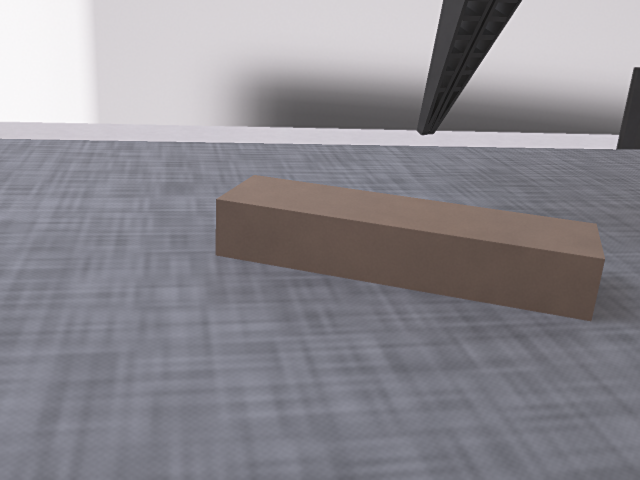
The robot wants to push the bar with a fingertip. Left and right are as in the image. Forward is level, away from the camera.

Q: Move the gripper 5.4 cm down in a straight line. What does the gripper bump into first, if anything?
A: The table
